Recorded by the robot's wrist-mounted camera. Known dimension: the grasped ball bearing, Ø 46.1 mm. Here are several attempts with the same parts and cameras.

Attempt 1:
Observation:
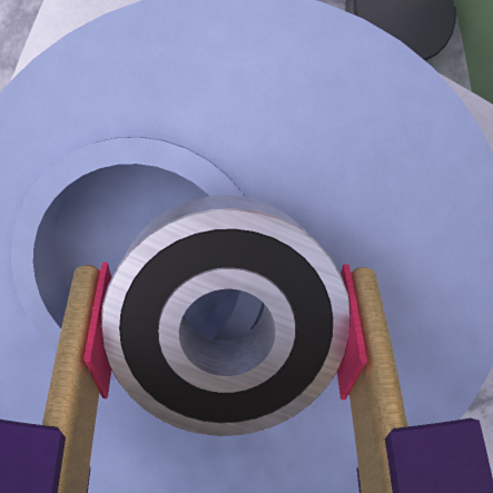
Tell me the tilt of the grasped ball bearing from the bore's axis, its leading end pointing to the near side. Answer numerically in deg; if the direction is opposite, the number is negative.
-2
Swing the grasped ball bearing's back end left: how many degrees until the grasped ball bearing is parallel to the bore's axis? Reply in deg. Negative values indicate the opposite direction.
2
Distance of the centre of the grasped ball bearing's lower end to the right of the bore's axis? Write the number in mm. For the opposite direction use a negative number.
20.2
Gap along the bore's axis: 3.6 mm

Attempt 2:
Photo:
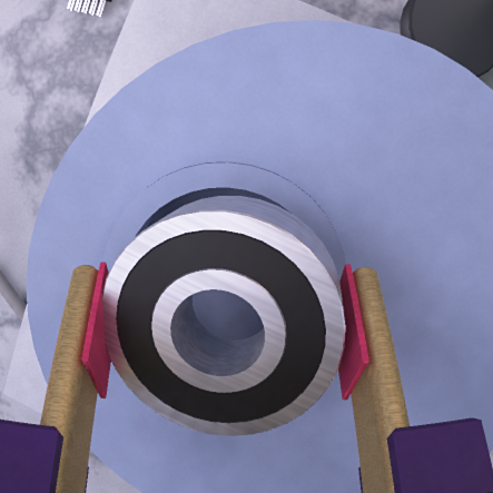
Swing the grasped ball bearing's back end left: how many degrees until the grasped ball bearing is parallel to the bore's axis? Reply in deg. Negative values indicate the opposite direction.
-7
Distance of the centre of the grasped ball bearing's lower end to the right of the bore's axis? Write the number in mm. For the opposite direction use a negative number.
2.6
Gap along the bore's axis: 9.9 mm

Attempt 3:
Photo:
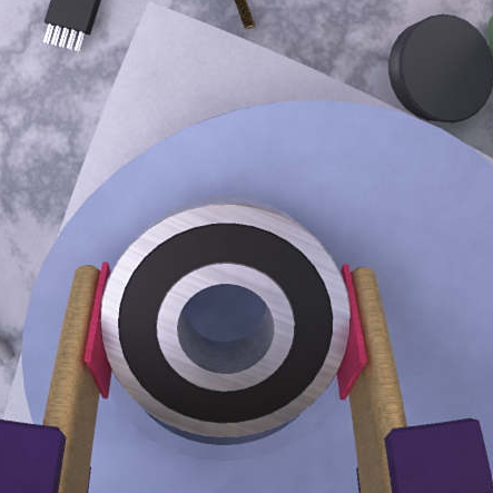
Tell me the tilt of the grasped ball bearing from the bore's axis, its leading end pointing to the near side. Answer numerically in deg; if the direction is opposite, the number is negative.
-5
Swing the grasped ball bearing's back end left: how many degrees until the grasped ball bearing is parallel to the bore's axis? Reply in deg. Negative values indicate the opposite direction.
0
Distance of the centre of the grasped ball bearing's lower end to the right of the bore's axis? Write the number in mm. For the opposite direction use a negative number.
0.4
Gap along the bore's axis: 4.6 mm

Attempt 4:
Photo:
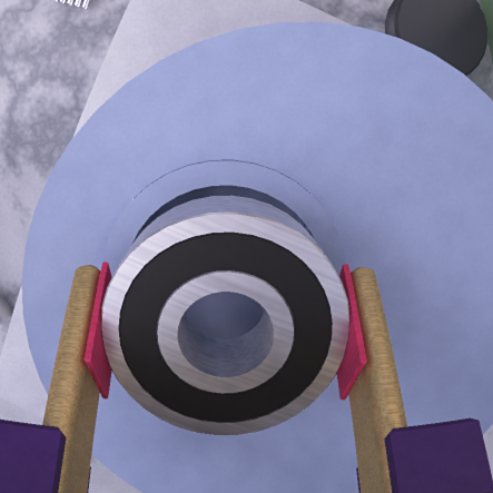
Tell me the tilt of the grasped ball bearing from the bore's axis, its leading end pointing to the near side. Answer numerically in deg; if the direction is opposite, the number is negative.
0
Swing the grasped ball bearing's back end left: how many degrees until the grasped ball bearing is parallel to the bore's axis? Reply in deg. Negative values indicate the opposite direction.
0
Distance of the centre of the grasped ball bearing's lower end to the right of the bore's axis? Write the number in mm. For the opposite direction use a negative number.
0.0
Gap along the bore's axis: 11.0 mm
